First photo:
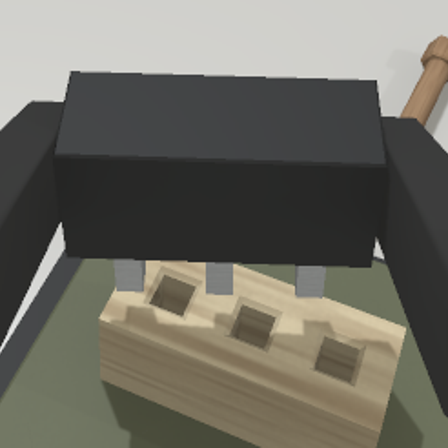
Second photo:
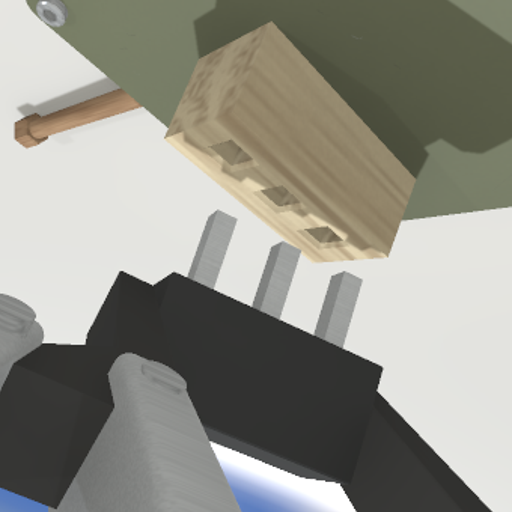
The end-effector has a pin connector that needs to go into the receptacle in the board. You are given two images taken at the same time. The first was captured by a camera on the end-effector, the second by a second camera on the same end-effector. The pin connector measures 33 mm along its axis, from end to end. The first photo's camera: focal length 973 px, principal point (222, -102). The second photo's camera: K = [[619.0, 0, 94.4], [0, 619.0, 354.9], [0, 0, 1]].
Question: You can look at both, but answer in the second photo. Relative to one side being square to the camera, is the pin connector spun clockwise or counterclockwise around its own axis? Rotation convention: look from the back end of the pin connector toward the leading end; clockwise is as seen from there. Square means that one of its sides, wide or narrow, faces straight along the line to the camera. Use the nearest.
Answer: Clockwise
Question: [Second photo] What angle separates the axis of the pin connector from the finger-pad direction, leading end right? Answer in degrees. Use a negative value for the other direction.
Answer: -1.3
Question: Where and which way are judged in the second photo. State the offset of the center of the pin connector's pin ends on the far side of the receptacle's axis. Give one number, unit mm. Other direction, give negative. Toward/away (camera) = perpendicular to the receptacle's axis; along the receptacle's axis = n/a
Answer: 3.7
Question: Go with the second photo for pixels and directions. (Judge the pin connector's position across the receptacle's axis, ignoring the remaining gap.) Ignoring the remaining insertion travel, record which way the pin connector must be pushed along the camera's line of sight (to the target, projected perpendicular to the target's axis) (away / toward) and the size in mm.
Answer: Toward, 3.7 mm
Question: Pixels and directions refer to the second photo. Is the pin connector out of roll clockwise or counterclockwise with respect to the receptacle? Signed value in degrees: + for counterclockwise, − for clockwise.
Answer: 19.4
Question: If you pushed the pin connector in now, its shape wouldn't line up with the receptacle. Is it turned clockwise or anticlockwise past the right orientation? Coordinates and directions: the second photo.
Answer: It's turned anticlockwise past it.
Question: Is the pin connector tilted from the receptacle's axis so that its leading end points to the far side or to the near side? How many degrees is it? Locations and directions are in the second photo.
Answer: Far side, 0.8 degrees
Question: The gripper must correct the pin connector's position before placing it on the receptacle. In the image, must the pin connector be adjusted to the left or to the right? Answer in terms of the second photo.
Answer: To the left
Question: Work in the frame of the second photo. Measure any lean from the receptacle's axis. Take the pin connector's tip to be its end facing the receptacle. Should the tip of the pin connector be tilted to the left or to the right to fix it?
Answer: The tip should be tilted to the right.
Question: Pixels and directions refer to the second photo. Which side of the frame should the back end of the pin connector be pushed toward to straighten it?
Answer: Left
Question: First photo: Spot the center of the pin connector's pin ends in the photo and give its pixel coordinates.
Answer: (219, 282)
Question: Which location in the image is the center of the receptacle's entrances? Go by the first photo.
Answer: (253, 323)
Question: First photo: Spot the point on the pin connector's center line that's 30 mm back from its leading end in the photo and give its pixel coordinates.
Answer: (221, 135)
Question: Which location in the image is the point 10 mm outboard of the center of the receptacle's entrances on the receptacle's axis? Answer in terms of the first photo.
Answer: (258, 279)
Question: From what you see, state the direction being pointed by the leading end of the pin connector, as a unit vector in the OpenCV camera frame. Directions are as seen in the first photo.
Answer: [-0.01, 0.81, 0.59]
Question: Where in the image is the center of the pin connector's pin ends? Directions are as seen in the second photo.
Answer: (286, 248)
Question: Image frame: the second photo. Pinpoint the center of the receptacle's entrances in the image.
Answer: (279, 200)
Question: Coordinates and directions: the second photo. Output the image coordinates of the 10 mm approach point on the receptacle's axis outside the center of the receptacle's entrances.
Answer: (257, 254)
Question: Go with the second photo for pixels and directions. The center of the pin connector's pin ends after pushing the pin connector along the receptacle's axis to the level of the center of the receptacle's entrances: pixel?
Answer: (298, 217)
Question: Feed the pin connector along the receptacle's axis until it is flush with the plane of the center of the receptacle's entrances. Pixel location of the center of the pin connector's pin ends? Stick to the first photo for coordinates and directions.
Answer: (217, 307)
